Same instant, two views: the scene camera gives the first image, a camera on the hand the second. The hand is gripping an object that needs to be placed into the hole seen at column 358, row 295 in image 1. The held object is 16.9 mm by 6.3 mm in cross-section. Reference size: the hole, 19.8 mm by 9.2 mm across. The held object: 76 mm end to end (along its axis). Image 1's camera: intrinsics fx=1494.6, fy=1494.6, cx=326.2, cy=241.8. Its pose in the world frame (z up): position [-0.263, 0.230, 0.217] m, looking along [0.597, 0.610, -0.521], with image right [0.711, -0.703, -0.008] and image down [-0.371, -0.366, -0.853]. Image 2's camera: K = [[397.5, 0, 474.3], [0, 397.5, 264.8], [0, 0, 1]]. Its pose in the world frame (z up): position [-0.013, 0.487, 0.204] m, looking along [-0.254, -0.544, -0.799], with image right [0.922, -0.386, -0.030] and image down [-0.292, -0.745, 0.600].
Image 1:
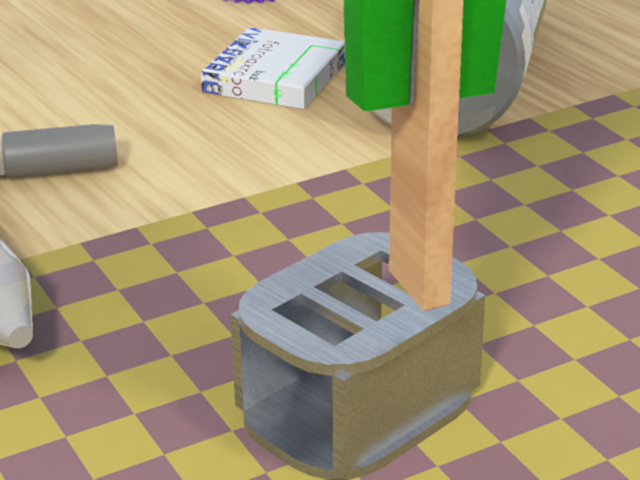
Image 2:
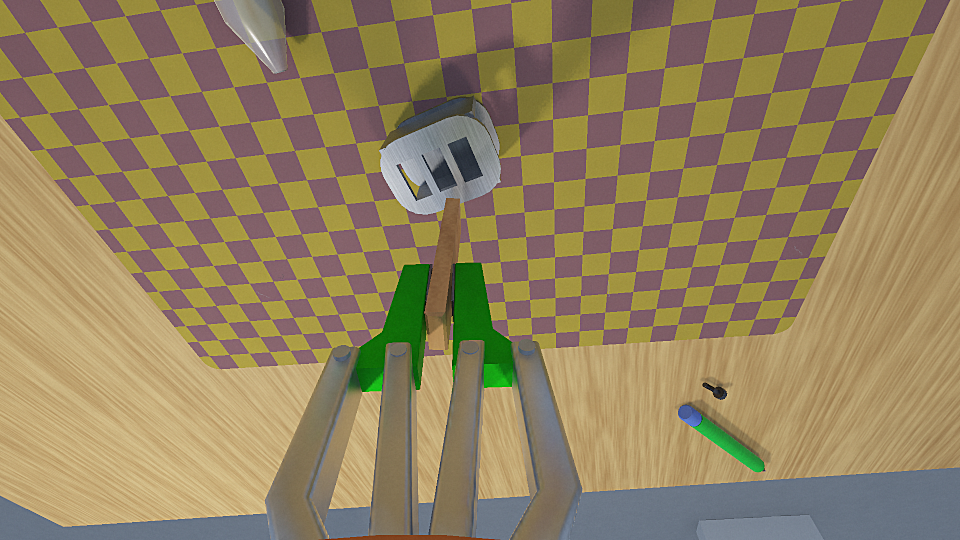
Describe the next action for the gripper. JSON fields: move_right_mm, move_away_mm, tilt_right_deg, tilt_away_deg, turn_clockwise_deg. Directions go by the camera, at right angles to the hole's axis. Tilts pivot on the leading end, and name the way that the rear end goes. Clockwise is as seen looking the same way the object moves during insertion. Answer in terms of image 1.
{"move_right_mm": -13.1, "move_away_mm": 12.6, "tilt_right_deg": 0, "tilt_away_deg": 0, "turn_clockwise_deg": -22}
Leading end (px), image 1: (418, 290)
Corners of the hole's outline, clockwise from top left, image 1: (313, 286), (341, 271), (405, 305), (376, 321)
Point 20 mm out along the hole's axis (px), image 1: (359, 219)
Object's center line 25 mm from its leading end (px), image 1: (421, 188)
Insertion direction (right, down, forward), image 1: [0.01, 0.85, 0.52]
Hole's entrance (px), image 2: (439, 170)
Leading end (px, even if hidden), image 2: (453, 213)
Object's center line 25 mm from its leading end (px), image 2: (449, 243)
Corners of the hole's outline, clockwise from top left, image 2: (421, 154), (439, 147), (457, 185), (440, 192)
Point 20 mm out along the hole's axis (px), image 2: (435, 189)
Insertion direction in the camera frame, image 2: [0.03, -0.60, 0.80]
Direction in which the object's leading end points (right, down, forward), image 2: [0.03, -0.60, 0.80]
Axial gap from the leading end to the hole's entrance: 10 mm
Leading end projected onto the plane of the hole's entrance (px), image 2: (455, 203)
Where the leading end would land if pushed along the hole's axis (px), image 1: (417, 329)
